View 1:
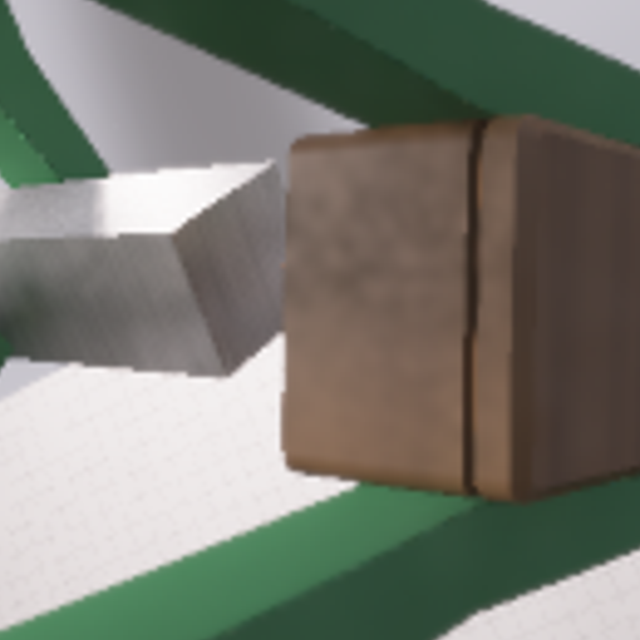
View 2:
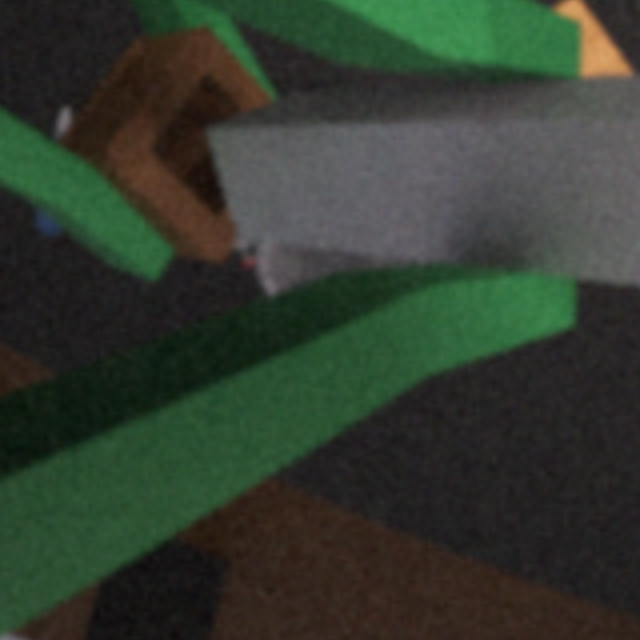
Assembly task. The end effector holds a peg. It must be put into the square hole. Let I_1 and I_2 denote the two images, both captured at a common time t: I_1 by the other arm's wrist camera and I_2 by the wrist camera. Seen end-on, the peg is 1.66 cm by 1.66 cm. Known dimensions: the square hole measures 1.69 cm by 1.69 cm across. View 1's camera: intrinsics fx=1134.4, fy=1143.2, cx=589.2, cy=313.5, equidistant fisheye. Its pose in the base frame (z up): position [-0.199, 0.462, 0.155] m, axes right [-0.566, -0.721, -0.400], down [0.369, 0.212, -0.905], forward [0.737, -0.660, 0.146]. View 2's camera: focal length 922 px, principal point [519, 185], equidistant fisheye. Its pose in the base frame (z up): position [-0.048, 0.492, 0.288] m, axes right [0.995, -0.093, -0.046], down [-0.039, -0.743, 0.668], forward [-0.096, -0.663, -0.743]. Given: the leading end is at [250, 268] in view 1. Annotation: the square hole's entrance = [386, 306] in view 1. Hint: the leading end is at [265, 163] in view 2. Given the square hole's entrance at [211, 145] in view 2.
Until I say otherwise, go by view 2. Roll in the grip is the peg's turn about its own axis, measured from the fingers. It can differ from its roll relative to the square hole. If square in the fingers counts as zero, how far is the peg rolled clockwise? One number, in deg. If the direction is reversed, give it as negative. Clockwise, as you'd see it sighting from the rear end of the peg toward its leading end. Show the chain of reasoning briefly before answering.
Across its leading end, its midline runs from [250, 109] to [281, 215]
Square in the fingers, that would run from [267, 106] to [264, 220]
So it's rolled about 21° counterclockwise
So: -21
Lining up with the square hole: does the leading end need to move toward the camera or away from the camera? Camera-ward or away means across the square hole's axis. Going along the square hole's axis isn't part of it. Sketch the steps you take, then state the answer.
View 2: leading end at [265, 163], square hole at [211, 145]
View 1: leading end at [250, 268], square hole at [386, 306]
Let g be the gap along the axis, d the offset away from view 2's camera, and s the offset downward in view 2
s ≈ 2.8 mm
In view 2 it looks 8.0 mm out along the axis: 0.54 g + 0.84 d - 0.01 s = 8.0
In view 1 it looks 14.3 mm out along the axis: 0.78 g - 0.48 d - 0.4 s = 14.3
Solving: g = 18.4 mm, d = -2.3 mm
So: away
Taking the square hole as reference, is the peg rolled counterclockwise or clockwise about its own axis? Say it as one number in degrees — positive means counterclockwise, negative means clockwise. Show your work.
Across its leading end, its midline runs from [250, 109] to [281, 215]
Matched to the square hole, that would run from [230, 126] to [299, 198]
So it's rolled about 30° clockwise
So: -30
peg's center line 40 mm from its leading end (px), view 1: [38, 269]
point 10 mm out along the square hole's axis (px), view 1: [308, 304]
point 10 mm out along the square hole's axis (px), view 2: [246, 144]
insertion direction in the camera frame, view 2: [-0.79, -0.03, 0.62]
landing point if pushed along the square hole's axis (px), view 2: [199, 162]
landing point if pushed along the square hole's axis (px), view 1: [387, 267]
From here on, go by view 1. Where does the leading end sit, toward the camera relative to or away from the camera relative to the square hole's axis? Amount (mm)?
away, 0.1 mm
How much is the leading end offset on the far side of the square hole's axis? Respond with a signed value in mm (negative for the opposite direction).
0.1
